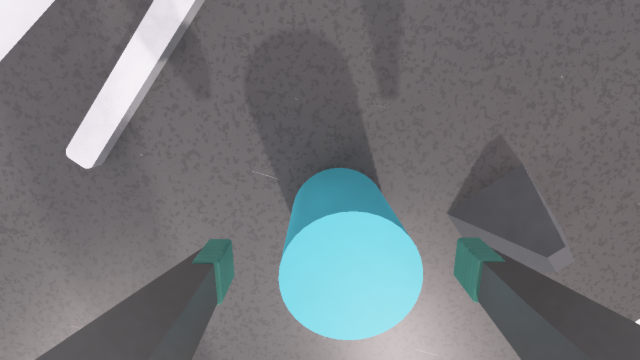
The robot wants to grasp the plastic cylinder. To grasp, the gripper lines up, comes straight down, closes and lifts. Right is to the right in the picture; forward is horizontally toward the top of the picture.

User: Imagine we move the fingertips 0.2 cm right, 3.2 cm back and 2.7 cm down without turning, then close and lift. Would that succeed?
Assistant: No

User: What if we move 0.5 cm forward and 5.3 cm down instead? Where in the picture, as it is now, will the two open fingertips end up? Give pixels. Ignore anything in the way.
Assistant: [257, 202] and [415, 201]

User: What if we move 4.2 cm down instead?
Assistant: [254, 218] and [421, 217]
